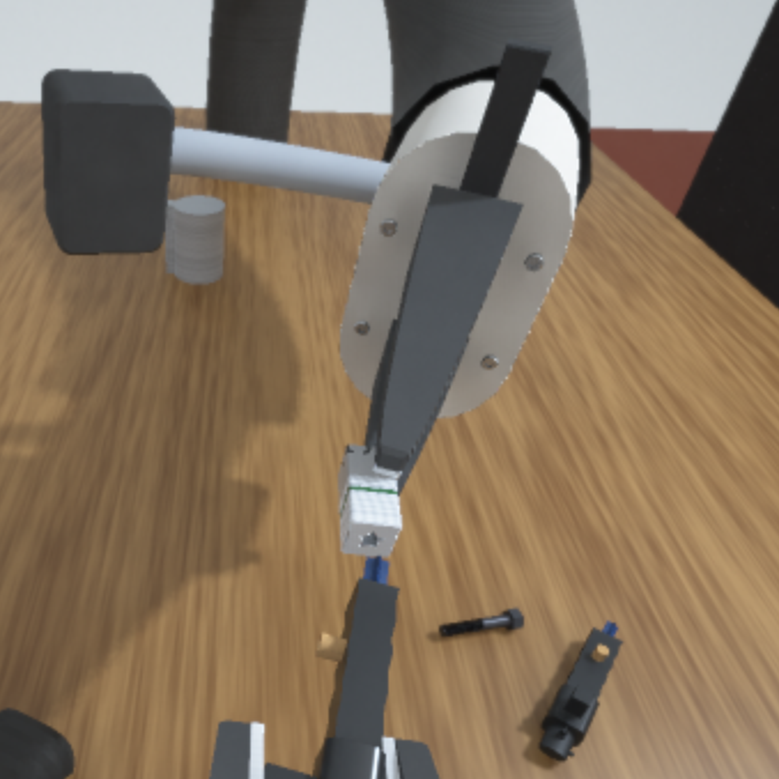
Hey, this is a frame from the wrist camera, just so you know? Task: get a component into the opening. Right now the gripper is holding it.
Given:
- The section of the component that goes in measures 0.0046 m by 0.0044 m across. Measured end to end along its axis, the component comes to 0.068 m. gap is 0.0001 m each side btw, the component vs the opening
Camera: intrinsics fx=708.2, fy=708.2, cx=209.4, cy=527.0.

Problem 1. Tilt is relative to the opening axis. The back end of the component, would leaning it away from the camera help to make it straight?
Yes
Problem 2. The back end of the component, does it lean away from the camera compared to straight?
No
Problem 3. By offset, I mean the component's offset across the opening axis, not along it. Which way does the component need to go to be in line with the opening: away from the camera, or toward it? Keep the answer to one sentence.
It needs to go away from the camera.
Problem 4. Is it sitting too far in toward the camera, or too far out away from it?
Too far in toward the camera
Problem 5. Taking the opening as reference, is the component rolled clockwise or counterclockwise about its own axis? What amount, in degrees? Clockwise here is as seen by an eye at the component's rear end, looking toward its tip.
Hard to tell from this view: somewhere between 12° clockwise and 27° counterclockwise. I'd look again from closer, or from another side.
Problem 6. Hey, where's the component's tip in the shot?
[377, 561]
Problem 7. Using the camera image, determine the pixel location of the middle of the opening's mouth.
[370, 540]
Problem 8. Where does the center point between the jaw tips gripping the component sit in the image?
[319, 739]
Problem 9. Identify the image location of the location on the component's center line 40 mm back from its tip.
[350, 747]
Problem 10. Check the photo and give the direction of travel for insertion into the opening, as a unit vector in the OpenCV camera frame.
[0.09, -0.75, 0.66]
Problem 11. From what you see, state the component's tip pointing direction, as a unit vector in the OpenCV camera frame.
[0.26, -0.72, 0.64]
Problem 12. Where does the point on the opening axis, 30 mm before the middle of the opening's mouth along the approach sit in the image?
[381, 664]
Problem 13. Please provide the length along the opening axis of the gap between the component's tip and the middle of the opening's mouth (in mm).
9 mm
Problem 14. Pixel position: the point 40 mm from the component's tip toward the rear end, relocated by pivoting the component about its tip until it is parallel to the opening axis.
[394, 755]
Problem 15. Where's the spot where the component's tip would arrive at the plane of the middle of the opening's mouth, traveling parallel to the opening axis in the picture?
[373, 526]
